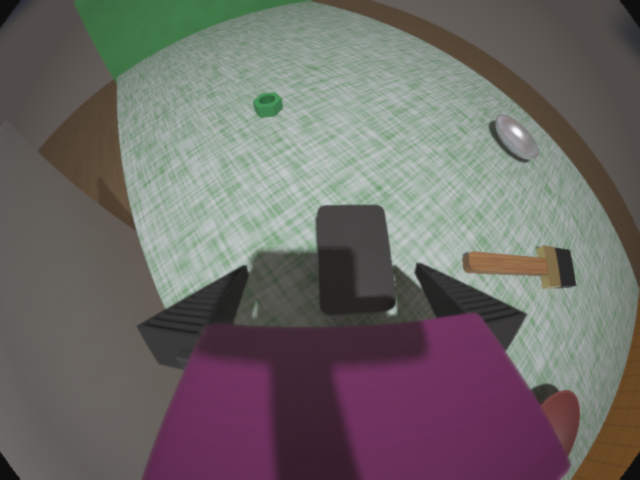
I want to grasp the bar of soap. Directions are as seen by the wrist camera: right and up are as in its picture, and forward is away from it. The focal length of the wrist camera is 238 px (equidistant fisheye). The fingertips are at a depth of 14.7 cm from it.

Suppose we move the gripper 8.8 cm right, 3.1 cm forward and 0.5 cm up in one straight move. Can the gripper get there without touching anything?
No

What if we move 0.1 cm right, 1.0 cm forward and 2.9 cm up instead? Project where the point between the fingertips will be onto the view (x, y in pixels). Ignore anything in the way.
(334, 224)

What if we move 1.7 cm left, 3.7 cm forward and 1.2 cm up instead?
(308, 248)

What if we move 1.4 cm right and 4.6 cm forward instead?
(347, 263)

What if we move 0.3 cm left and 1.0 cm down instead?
(329, 286)

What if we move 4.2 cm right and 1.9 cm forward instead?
(389, 266)

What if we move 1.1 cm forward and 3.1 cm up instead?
(332, 221)

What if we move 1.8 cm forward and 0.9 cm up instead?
(332, 254)
